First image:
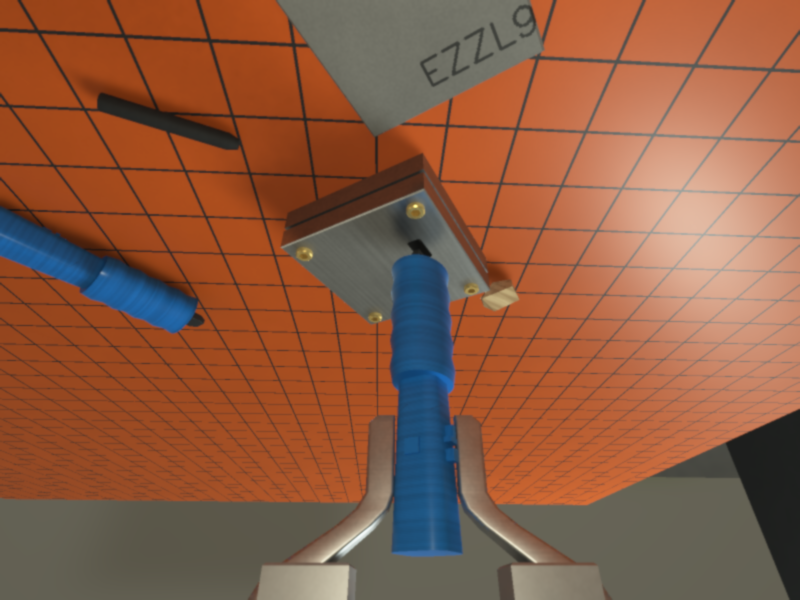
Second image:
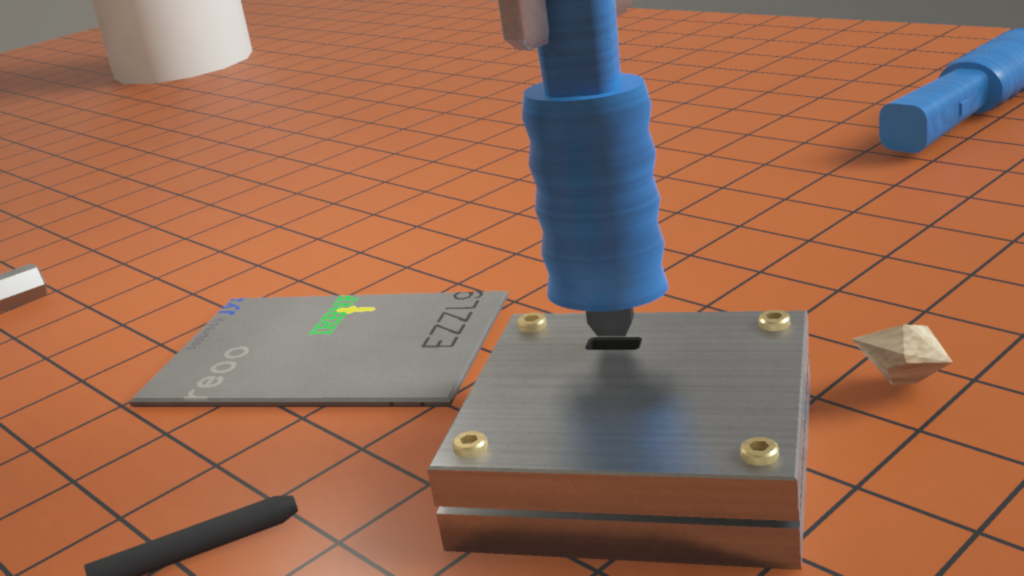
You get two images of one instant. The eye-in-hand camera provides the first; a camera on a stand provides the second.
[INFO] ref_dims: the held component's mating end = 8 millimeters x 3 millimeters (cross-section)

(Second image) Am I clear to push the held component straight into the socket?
Yes. It's lined up and straight, so guide it straight in.
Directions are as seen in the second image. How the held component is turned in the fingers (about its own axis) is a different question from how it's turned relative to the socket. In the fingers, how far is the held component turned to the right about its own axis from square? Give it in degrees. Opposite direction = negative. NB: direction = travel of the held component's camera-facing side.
28
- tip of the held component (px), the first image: (419, 254)
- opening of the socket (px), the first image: (419, 249)
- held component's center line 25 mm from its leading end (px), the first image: (421, 320)
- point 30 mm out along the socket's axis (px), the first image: (421, 329)
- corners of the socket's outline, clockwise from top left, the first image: (407, 243), (419, 239), (431, 255), (420, 259)
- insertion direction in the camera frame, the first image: [0.00, -0.82, 0.57]
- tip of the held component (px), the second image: (612, 333)
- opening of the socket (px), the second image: (613, 343)
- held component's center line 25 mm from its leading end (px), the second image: (596, 202)
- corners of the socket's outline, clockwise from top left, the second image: (590, 338), (640, 337), (637, 349), (586, 349)
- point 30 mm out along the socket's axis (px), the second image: (595, 185)
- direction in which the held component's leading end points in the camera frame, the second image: [0.14, 0.90, 0.41]
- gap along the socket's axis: 2 mm
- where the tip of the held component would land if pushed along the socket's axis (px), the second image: (613, 343)
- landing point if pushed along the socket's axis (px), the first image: (419, 249)
